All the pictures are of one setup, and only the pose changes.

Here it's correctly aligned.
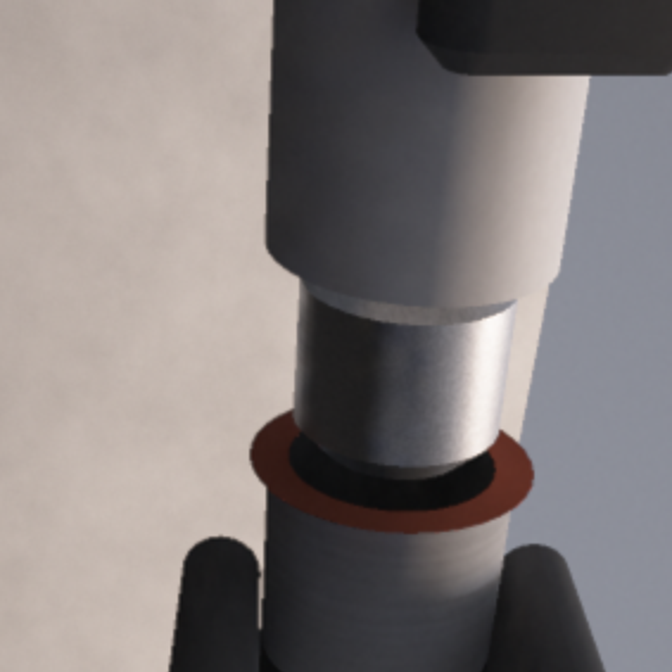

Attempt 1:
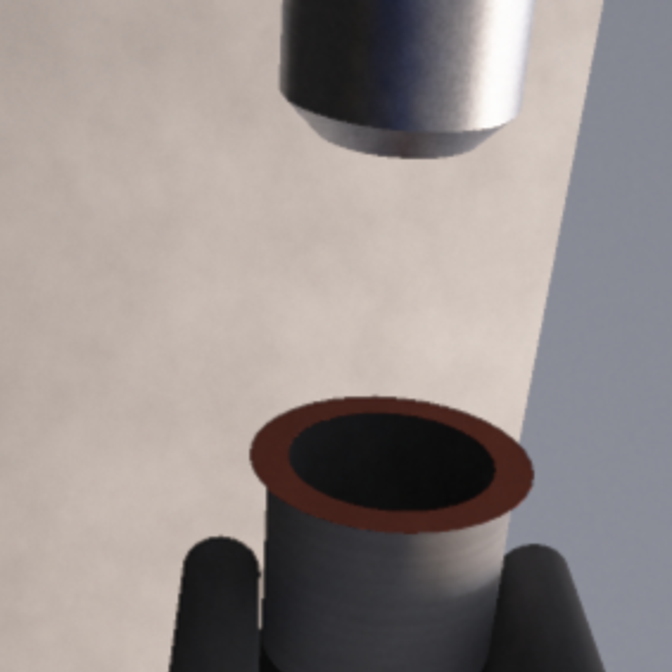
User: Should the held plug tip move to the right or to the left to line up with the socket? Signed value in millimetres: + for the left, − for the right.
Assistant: -1.6
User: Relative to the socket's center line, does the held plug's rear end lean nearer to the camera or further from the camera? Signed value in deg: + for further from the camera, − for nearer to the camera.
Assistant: 0
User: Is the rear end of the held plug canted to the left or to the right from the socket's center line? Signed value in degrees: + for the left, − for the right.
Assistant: 0
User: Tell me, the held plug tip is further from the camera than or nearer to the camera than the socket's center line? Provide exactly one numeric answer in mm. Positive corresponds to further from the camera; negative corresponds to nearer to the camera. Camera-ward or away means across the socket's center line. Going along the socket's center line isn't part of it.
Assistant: -3.0
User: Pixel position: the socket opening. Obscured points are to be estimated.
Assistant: (392, 460)
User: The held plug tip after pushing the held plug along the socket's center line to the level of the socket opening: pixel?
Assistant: (367, 478)

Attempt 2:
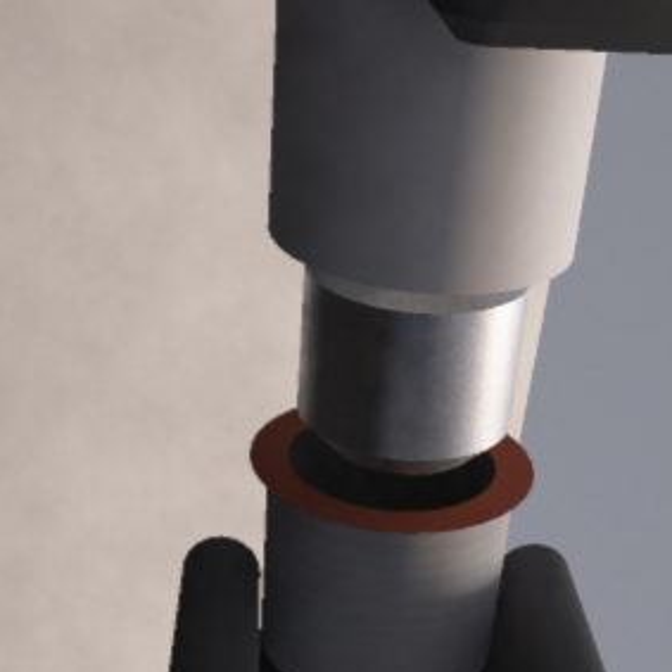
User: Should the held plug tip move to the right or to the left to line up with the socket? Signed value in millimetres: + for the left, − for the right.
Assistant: 0.5
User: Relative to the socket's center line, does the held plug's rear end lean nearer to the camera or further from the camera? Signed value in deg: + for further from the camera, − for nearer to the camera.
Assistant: 0
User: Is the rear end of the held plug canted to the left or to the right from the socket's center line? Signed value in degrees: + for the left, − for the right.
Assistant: 0
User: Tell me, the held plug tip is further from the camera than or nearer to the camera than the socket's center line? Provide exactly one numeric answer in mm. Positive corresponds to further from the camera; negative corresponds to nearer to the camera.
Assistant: -2.8
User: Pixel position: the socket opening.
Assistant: (392, 460)
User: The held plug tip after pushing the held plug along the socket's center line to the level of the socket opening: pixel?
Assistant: (396, 479)

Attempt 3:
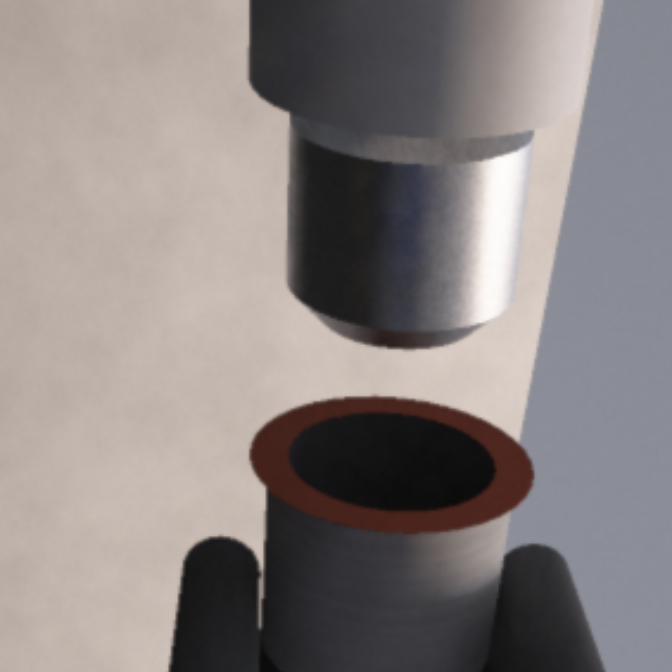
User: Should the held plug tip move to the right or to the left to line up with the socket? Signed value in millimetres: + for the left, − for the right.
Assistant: -0.5
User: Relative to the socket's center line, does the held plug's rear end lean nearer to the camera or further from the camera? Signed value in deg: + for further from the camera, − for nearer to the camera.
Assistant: -1
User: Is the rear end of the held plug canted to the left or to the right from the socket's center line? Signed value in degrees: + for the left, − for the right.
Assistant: 1
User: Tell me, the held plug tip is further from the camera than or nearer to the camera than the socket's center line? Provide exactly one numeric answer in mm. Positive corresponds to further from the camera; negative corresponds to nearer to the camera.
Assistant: -4.2
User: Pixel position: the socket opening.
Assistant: (392, 460)
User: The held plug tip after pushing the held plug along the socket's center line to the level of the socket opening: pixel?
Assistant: (382, 488)

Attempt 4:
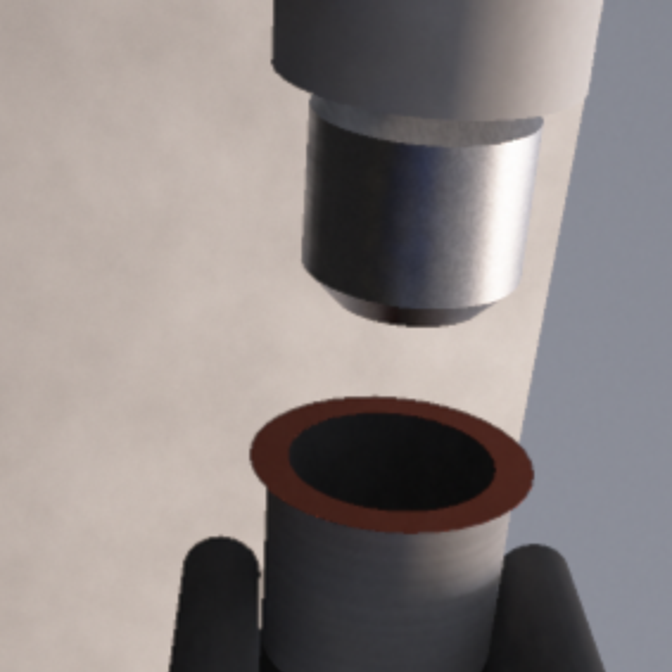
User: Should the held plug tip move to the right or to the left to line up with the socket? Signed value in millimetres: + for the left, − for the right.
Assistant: 0.0
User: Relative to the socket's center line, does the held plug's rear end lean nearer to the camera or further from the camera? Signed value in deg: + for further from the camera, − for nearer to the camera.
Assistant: 0
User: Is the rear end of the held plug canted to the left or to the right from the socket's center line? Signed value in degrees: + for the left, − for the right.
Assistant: 0
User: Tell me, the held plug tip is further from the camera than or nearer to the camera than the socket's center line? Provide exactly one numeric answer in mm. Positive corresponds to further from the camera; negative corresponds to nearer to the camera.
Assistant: 0.0
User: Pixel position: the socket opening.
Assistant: (392, 460)
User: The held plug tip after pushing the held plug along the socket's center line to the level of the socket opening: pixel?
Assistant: (392, 460)

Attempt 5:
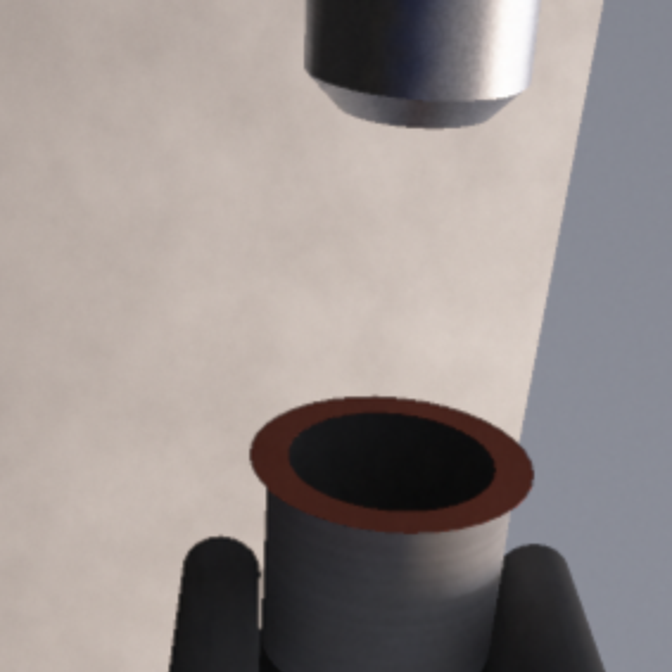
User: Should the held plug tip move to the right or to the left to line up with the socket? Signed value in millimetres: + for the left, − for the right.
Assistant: -0.7
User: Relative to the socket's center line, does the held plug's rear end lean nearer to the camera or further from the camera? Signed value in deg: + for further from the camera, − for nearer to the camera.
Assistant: 2
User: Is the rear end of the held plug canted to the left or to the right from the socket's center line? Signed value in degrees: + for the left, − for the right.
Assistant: 1
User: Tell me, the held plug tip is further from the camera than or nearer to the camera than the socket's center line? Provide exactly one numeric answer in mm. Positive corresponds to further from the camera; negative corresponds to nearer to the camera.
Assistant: 4.2
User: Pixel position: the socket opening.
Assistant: (392, 460)
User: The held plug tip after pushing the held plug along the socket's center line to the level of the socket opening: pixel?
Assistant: (384, 431)

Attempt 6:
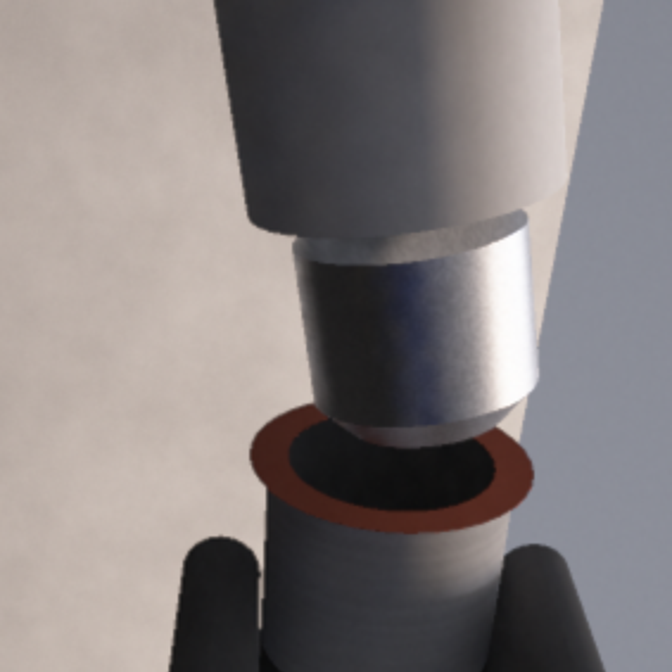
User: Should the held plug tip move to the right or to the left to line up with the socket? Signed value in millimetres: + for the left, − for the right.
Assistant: 2.2
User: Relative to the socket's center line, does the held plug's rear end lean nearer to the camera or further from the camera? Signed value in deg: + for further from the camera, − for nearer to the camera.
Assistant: 5
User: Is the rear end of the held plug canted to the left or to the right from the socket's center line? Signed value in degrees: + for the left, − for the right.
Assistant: 12
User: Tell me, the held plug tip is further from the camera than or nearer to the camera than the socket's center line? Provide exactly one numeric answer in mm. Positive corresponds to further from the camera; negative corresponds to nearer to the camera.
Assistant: -6.5
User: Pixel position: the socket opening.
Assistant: (392, 460)
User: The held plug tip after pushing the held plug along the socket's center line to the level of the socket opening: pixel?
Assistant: (418, 508)

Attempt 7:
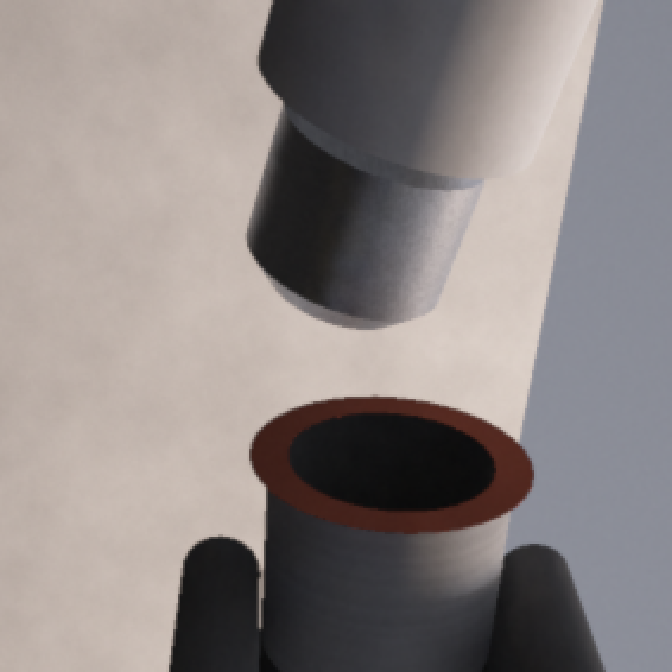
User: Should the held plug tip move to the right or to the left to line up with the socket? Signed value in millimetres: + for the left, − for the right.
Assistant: -5.0
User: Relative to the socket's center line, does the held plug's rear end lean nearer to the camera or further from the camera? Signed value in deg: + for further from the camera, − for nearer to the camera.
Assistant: -6
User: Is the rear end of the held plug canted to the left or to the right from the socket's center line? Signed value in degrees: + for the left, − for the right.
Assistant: -14
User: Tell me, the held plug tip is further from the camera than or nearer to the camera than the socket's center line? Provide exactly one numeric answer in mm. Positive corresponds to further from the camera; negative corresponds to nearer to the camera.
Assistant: 8.4
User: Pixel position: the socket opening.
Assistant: (392, 460)
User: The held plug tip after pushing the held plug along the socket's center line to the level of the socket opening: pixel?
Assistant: (328, 401)
